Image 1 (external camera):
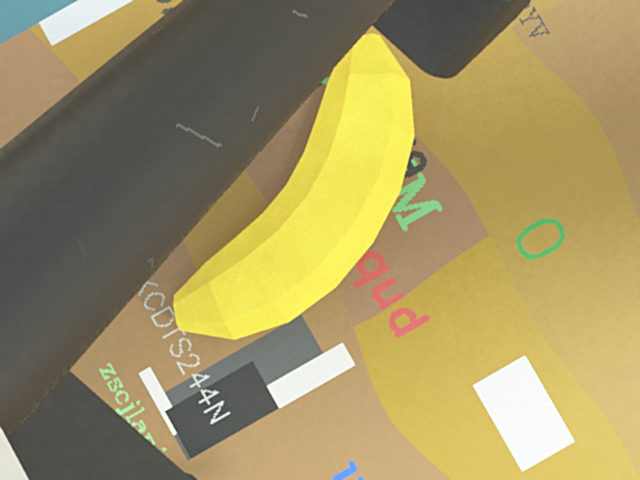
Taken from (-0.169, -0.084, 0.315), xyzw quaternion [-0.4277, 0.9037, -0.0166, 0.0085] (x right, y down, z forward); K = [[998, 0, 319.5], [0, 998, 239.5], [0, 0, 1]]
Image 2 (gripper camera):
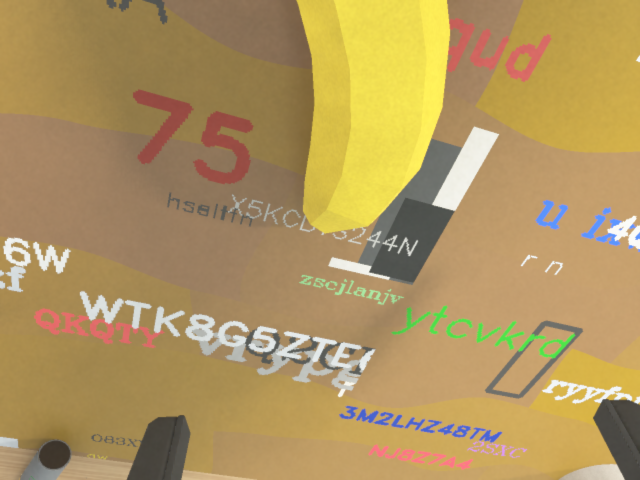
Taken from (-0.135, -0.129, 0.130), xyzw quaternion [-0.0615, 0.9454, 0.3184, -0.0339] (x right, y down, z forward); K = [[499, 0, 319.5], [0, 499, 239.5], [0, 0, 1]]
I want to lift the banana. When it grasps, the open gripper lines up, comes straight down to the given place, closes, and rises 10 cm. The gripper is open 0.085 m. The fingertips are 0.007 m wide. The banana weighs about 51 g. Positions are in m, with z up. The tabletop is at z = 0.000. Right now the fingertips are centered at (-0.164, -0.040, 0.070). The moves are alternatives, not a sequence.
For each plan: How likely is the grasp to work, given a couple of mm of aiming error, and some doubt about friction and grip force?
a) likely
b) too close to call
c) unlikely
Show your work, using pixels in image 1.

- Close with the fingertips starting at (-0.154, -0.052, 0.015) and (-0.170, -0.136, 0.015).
Open fingertips: (208, 305) and (456, 169)
Their height above the table: 0.015 m
Way in: a finger hits the banana at (210, 315).
Answer: c

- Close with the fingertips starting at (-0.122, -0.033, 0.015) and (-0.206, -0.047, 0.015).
Open fingertips: (91, 263) and (304, 450)
Their height above the table: 0.015 m
Way in: clear.
Between the pads: nothing. They close 0.005 m to the side of it.
Answer: c
